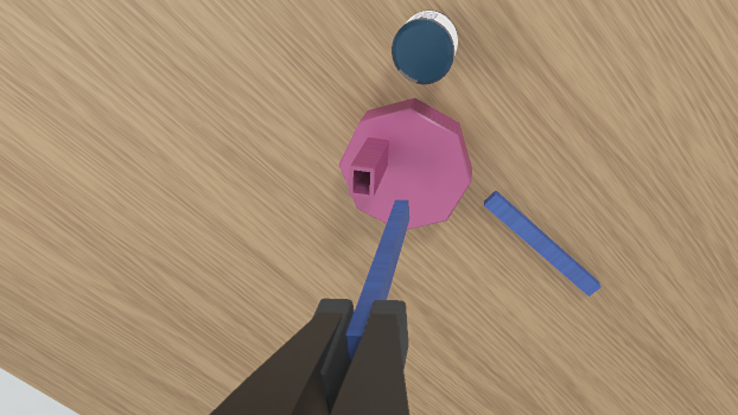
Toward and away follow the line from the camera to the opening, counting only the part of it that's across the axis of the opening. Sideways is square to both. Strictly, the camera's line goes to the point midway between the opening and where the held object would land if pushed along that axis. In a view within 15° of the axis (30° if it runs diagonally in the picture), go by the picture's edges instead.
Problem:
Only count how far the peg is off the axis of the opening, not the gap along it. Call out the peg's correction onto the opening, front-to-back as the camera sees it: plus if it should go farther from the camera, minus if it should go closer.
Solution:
-3 mm
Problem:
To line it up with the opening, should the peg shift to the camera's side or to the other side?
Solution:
the camera's side
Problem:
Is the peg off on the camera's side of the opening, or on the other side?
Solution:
the other side
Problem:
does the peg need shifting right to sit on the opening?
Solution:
no
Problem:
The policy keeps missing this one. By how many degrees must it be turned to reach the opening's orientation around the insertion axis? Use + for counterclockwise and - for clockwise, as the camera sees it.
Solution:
-7°
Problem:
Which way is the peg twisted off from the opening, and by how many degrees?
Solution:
Counterclockwise, 7°
